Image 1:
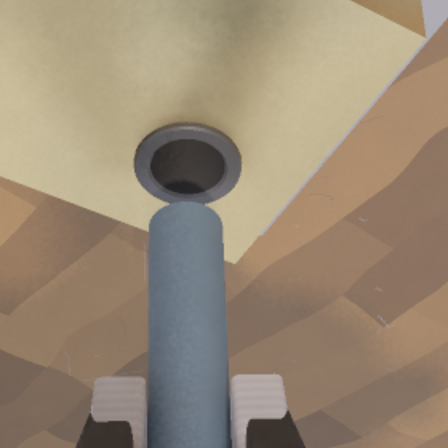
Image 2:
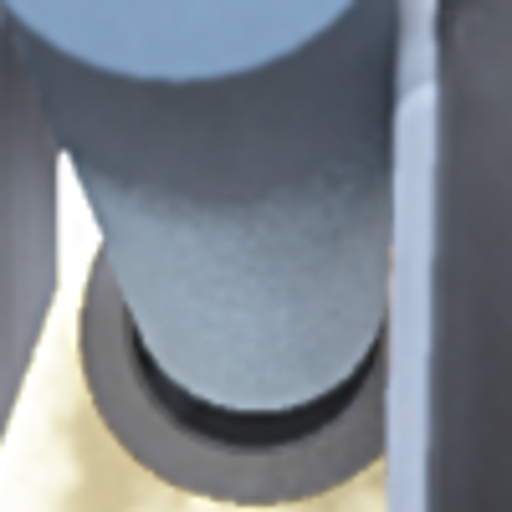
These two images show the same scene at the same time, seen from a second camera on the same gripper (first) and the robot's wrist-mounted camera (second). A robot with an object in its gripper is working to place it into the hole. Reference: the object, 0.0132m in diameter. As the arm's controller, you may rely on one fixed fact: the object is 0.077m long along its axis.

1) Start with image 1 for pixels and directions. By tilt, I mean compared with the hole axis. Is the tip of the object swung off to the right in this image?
No.
